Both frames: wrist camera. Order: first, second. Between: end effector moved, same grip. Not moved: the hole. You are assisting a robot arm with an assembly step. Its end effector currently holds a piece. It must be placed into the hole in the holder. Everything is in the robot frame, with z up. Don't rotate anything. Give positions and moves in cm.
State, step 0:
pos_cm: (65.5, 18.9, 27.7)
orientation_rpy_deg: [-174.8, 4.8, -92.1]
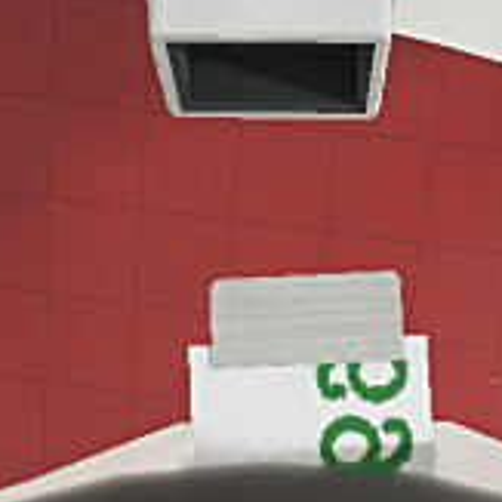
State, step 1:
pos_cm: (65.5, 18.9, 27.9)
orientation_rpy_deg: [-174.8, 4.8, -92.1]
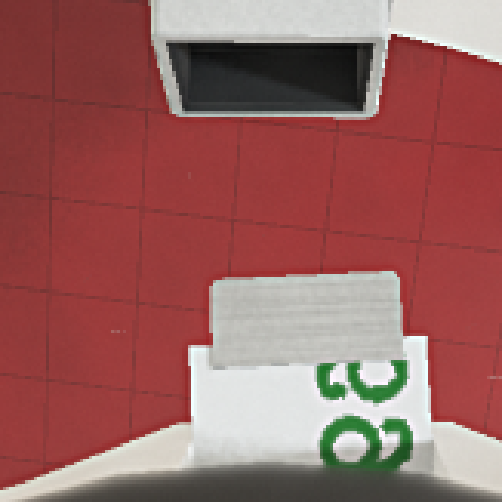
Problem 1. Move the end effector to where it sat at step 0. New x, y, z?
(65.5, 18.9, 27.7)
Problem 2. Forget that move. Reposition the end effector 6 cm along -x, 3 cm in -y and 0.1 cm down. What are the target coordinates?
(59.5, 15.9, 27.8)
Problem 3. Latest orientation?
[-174.8, 4.8, -92.1]
